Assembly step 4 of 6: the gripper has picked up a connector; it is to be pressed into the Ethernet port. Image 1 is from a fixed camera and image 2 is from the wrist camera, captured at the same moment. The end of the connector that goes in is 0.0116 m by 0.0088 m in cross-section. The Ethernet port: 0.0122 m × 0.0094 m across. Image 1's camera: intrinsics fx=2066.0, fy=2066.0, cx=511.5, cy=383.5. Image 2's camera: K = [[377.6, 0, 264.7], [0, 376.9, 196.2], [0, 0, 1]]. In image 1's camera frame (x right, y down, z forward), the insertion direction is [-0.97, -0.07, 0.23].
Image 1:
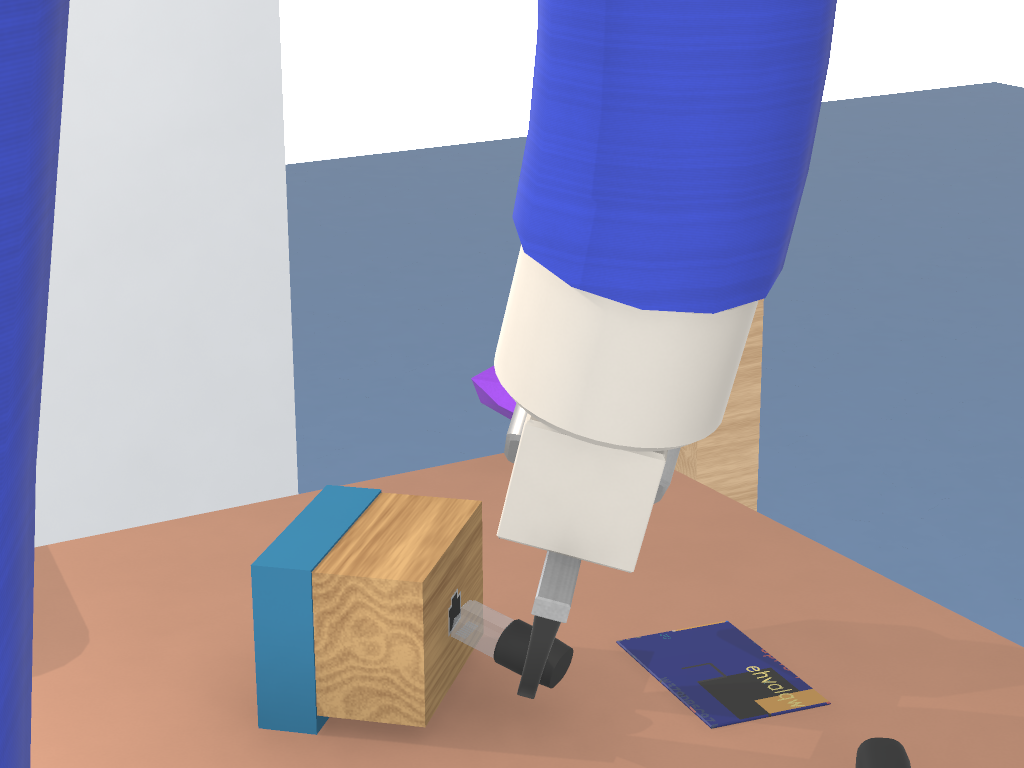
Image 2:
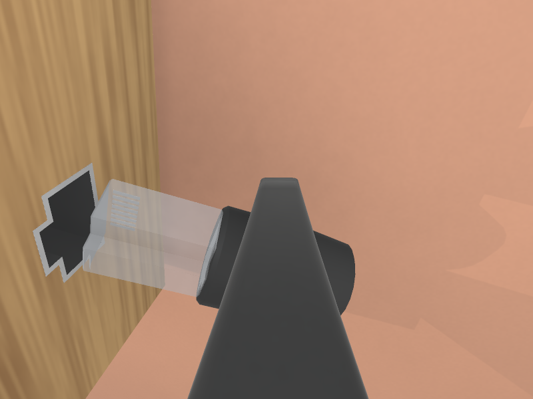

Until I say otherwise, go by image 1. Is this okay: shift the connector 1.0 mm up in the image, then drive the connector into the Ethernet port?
No. Tilt the connector's rear end 20° up in the image and 6° farther from the camera, pivoting on its tip. Twist it 10° clockwise, as seen from its rear end. Then make that move, and guide it straight in.
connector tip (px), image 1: (462, 617)
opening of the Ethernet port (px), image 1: (454, 613)
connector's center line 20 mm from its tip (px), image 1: (520, 647)
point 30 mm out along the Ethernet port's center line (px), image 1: (554, 623)
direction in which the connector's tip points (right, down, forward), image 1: [-0.85, -0.39, 0.35]
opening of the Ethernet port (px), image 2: (77, 223)
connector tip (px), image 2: (98, 225)
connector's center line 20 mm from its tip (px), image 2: (243, 262)
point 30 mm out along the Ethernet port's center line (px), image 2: (302, 287)
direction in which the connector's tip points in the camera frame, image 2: [-0.94, -0.28, -0.19]
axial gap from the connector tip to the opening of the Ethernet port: 2.4 mm
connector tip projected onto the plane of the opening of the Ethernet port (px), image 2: (83, 220)
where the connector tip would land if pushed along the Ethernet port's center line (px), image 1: (454, 617)
